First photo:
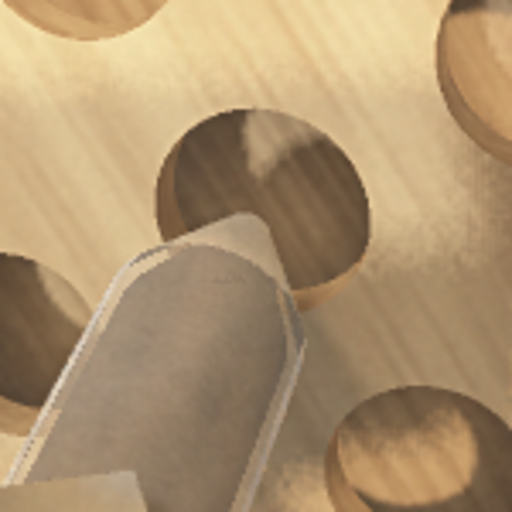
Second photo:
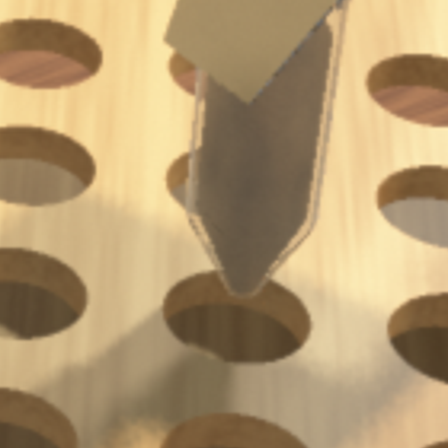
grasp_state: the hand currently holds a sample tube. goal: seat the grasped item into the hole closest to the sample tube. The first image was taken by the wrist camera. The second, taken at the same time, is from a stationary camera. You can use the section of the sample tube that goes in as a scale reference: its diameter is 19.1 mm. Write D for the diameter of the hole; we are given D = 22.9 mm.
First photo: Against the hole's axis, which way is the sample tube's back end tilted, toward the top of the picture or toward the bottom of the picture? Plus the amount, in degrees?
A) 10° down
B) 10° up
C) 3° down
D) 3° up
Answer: A
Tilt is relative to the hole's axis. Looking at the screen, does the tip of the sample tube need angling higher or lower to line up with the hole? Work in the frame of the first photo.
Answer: Lower
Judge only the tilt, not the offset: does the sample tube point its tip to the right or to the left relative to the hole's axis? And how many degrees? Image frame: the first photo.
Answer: left, 1°
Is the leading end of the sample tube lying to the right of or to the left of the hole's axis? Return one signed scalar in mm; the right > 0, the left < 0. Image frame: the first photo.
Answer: -0.1
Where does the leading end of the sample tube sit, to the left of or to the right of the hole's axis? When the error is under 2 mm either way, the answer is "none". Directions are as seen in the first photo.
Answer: none
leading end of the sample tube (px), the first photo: (246, 233)
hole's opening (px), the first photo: (261, 214)
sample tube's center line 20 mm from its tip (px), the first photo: (195, 349)
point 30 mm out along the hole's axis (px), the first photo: (176, 337)
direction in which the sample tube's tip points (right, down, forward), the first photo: [0.30, -0.60, 0.74]
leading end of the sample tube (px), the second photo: (242, 287)
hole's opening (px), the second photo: (236, 315)
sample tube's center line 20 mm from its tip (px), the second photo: (253, 196)
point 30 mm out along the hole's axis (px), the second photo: (269, 159)
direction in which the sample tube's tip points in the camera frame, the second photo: [0.10, 0.64, 0.76]
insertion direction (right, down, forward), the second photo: [-0.01, 0.75, 0.67]
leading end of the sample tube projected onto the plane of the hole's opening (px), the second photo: (236, 315)
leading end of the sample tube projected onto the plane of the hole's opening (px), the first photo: (260, 213)
